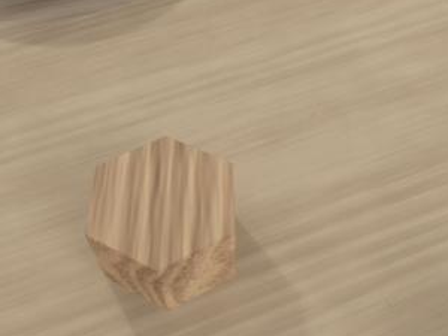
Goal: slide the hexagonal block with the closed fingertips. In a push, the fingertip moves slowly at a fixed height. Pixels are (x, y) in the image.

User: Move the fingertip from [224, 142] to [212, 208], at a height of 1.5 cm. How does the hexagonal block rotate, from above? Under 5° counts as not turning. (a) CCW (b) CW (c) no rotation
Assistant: b
